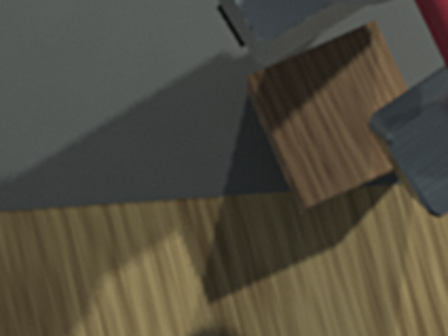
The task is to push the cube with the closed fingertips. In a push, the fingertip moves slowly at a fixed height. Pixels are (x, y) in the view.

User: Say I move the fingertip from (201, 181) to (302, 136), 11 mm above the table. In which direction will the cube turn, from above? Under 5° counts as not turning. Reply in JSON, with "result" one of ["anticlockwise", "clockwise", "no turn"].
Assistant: {"result": "no turn"}
